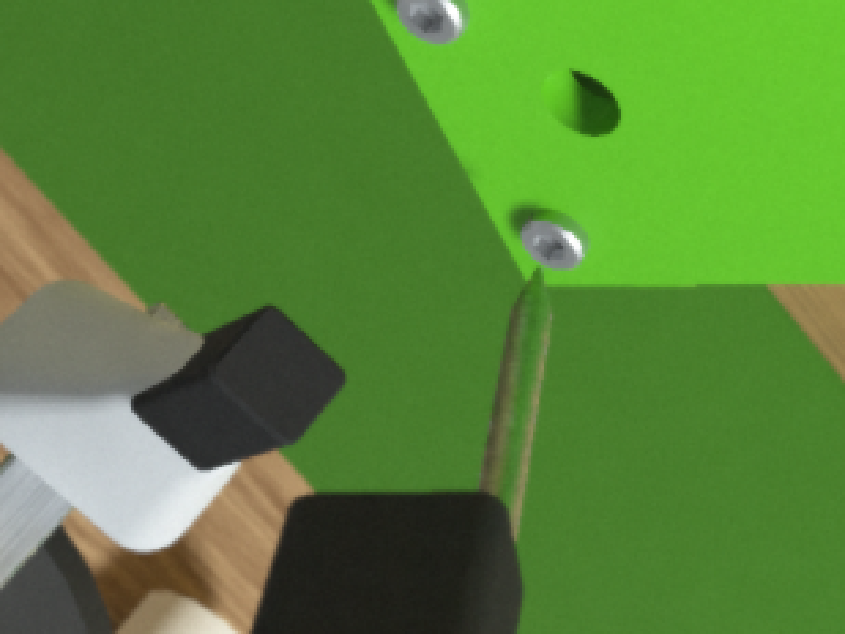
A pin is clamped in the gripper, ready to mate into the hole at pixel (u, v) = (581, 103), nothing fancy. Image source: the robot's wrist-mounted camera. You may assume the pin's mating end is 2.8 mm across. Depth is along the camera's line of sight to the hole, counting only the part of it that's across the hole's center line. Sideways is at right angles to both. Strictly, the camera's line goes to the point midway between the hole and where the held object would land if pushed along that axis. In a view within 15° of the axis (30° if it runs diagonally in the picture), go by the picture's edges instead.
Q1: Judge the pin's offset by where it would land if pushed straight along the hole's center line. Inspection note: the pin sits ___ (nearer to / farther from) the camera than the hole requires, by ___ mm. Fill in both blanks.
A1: Farther from, 9 mm

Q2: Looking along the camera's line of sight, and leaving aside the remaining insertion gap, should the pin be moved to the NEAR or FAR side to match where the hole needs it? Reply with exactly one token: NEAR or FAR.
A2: NEAR

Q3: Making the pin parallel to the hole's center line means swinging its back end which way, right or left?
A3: left

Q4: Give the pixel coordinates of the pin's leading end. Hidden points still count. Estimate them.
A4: (539, 267)

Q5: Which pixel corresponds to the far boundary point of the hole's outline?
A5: (566, 127)

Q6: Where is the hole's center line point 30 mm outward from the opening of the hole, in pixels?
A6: (350, 449)

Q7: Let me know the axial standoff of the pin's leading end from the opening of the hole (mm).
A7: 7

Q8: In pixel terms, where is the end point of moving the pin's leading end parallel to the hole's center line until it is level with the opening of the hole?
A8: (580, 201)
